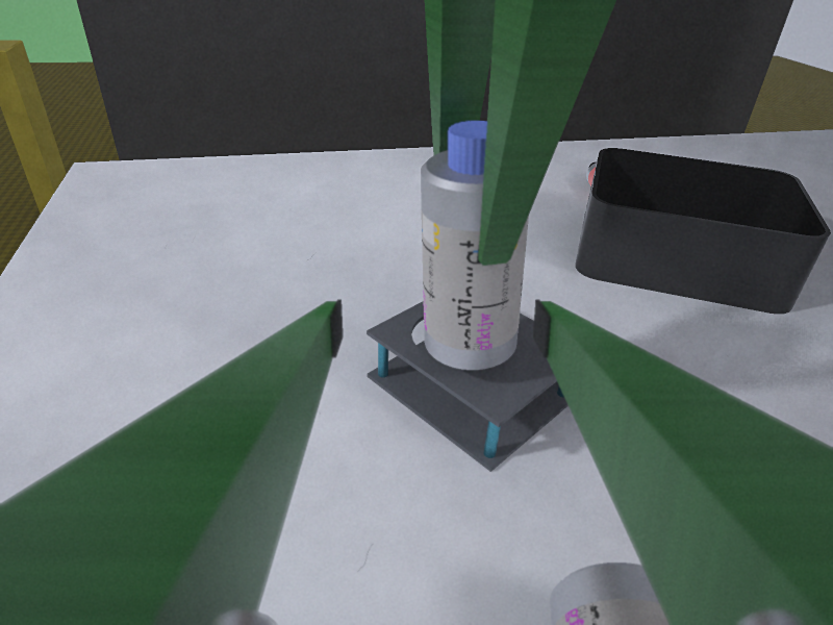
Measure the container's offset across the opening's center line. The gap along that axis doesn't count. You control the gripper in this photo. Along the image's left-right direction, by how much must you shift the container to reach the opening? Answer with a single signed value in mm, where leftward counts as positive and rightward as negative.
+6.8 mm
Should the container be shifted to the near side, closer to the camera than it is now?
No
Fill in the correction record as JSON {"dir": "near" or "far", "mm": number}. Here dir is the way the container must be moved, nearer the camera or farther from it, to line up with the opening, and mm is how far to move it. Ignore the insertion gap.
{"dir": "far", "mm": 16.4}
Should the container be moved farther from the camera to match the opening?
Yes
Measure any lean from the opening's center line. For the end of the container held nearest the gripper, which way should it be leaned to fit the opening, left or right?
right
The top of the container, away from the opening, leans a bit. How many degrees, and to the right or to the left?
4° to the left
